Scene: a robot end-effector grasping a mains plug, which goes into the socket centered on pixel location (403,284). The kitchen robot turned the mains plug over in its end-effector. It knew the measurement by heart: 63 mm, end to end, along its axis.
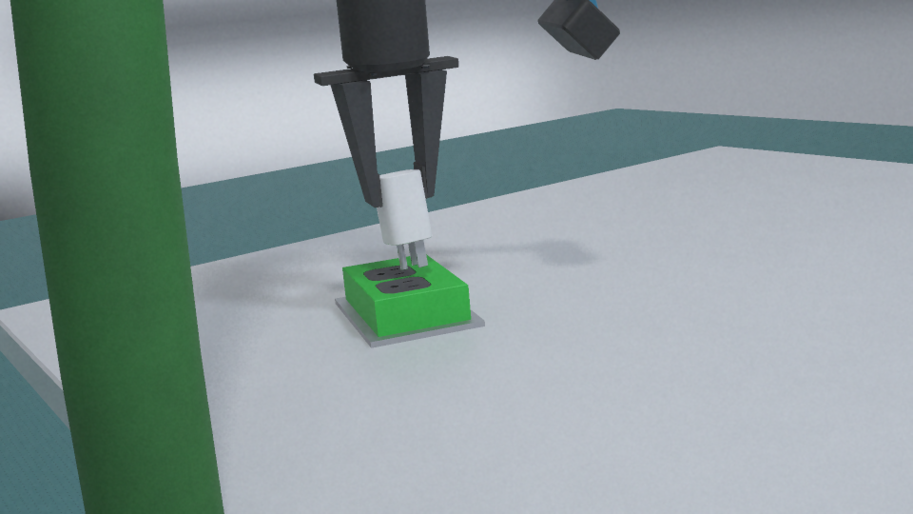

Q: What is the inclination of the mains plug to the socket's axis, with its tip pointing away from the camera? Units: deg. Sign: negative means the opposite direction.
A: -5
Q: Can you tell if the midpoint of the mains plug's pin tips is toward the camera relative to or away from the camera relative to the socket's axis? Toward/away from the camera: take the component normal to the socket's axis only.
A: away
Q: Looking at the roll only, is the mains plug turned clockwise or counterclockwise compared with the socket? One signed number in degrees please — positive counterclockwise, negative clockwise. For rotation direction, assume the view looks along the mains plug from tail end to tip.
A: +5
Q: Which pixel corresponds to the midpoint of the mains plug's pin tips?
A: (412, 267)
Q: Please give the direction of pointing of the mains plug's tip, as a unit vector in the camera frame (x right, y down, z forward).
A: [0.17, 0.97, 0.16]
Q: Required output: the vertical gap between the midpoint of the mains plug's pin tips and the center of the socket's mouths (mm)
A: 7.6 mm
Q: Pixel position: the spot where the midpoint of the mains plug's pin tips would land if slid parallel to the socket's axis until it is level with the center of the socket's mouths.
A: (413, 278)
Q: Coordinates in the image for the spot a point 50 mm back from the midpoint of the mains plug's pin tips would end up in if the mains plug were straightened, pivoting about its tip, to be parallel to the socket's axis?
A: (405, 192)
